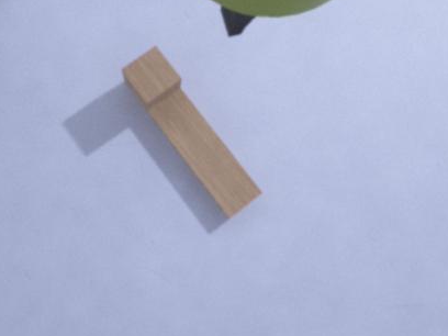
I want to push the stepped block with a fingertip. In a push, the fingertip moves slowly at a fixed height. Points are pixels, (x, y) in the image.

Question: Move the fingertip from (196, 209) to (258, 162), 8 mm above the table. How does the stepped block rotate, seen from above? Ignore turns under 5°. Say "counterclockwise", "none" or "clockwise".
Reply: counterclockwise

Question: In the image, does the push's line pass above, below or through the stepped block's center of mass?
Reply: Below it

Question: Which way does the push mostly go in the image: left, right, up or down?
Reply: right
